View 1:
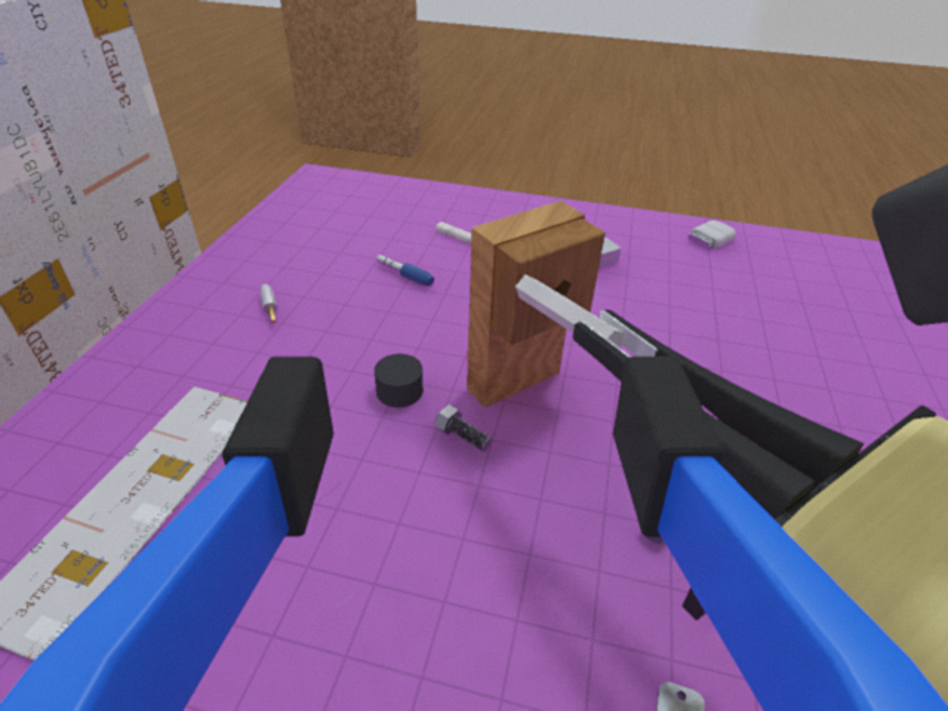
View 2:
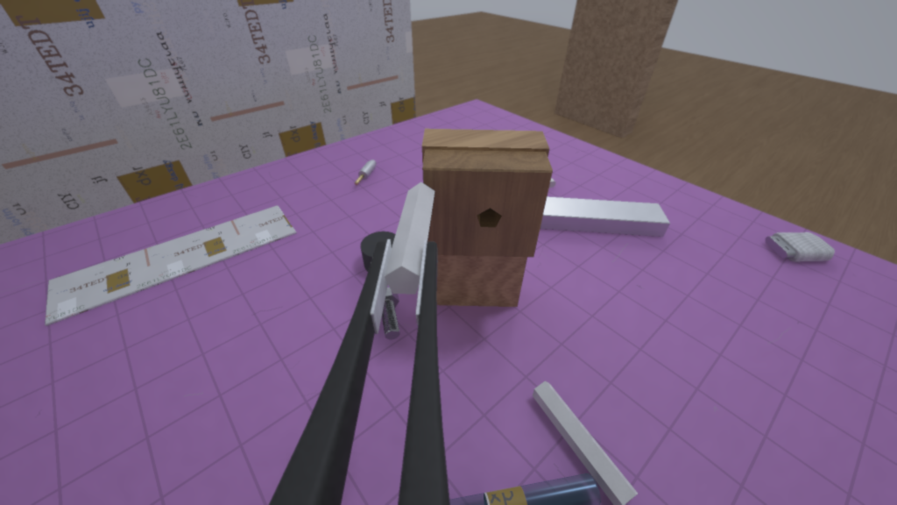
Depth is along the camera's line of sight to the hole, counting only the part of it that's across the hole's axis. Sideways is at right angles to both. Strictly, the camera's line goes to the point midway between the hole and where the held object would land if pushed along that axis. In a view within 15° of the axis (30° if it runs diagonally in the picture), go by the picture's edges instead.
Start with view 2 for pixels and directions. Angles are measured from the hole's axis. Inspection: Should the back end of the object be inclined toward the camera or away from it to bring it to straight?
The back end should be inclined 6° away from the camera.
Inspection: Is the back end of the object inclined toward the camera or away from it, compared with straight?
The back end is inclined 6° toward the camera.
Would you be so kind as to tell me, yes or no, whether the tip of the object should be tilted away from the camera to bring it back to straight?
No
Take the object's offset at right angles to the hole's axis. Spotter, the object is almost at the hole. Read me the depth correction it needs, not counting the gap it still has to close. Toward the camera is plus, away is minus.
-18.4 mm
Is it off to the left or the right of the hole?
left
